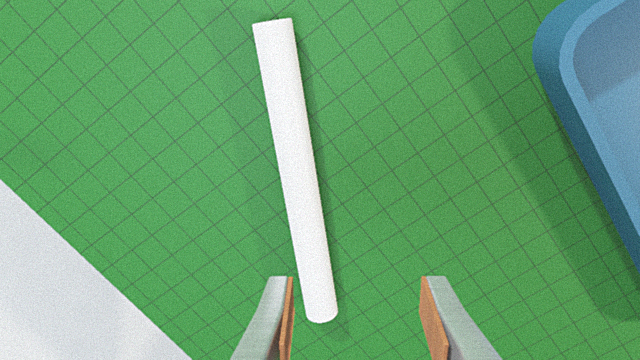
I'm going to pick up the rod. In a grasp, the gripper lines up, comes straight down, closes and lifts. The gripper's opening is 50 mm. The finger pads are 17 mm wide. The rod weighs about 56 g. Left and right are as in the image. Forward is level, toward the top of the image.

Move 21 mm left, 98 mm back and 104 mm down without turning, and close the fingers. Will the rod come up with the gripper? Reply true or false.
false

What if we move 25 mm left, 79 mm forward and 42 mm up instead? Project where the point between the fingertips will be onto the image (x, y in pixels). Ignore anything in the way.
(274, 130)

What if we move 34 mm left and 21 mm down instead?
(276, 266)

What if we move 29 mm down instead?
(353, 257)

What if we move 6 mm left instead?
(340, 294)

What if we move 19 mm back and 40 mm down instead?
(351, 278)

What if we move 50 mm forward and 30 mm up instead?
(367, 215)

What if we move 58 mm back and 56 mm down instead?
(348, 323)
